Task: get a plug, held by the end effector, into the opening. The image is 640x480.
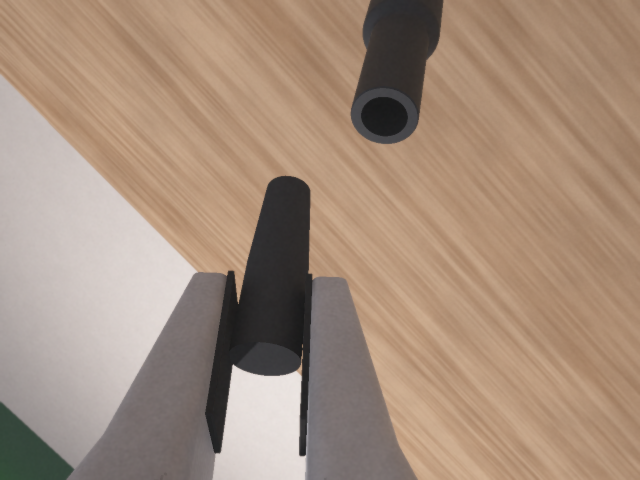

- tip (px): (288, 191)
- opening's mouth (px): (384, 117)
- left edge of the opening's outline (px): (361, 111)
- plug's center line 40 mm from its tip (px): (267, 338)
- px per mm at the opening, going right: 3.4
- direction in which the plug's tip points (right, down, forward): [0.07, -0.79, 0.62]
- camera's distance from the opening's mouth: 18.0 cm
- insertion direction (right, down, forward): [0.19, -0.71, 0.68]
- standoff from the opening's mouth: 44.9 mm
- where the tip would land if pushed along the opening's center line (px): (322, 90)
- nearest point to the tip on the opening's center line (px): (363, 221)
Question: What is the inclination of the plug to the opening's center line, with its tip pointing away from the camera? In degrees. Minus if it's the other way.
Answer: -4.1
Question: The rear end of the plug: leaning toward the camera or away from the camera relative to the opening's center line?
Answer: away
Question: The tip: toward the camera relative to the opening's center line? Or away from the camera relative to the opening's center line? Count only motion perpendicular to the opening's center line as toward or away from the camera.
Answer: toward
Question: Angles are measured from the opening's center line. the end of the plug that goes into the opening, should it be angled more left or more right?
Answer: right
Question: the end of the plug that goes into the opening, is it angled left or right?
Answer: left
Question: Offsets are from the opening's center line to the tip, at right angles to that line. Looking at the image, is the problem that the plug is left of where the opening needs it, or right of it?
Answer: It's left of it.
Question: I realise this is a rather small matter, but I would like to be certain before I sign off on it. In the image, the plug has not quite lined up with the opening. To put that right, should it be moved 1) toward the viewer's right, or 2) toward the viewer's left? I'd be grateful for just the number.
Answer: 1
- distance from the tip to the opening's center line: 19.8 mm
